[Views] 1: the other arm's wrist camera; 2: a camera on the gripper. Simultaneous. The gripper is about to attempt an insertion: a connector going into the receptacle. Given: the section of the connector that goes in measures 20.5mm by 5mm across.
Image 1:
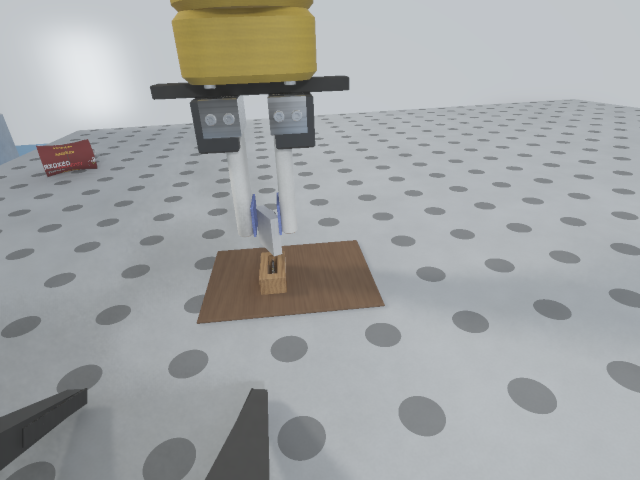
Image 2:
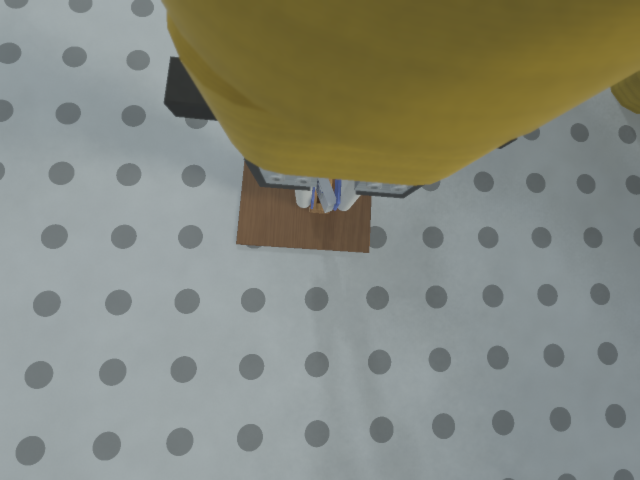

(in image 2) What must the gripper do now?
Turn the connector 25 degrees clockwise, as seen from its top. Shift the connector 2.1 mm to the left and 7.6 mm away from the viewer. Then guide it straight in.
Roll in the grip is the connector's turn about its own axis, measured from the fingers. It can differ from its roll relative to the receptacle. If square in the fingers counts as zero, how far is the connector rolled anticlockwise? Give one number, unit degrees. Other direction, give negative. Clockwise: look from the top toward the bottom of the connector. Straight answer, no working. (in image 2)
25
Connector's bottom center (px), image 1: (270, 248)
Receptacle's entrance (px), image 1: (272, 263)
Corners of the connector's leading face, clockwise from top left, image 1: (259, 242), (267, 240), (282, 254), (274, 256)
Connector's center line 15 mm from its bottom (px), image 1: (268, 224)
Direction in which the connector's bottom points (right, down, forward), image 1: [0.04, 0.89, 0.45]
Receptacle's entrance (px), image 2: (321, 188)
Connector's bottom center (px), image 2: (322, 197)
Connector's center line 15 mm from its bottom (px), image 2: (324, 190)
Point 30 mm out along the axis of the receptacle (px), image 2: (325, 170)
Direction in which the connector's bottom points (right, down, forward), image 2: [-0.07, 0.10, 0.99]
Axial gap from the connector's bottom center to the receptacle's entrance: 5.9 mm
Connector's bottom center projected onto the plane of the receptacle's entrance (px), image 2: (321, 200)
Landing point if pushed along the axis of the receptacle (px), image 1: (271, 257)
